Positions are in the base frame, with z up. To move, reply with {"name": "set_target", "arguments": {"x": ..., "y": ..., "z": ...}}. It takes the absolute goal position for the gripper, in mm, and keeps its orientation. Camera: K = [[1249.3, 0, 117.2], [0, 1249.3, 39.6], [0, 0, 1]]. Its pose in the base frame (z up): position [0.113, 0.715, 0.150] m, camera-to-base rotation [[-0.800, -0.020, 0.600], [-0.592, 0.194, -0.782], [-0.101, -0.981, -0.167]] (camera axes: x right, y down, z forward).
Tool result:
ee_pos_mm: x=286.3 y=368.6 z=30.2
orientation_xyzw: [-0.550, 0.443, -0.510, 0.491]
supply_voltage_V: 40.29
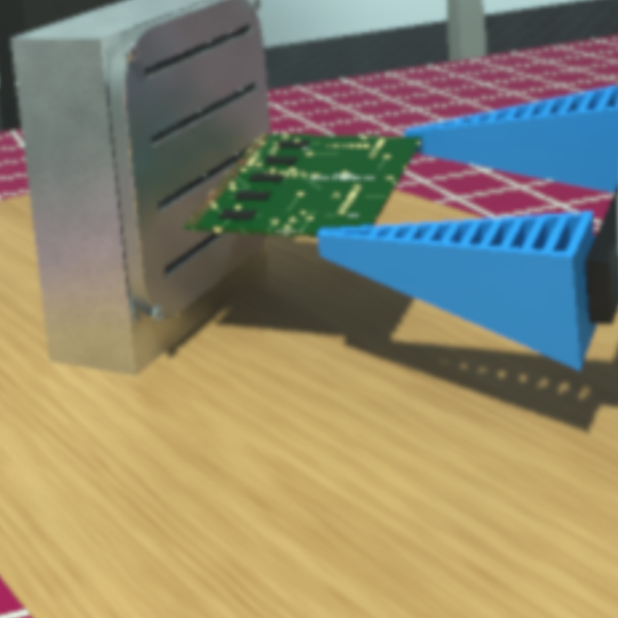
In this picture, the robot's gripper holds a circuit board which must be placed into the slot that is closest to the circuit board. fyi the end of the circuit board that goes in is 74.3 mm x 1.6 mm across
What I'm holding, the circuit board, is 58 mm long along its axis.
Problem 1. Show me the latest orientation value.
[-0.550, 0.443, -0.510, 0.491]
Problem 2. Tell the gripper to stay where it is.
{"name": "set_target", "arguments": {"x": 286.3, "y": 368.6, "z": 30.2}}
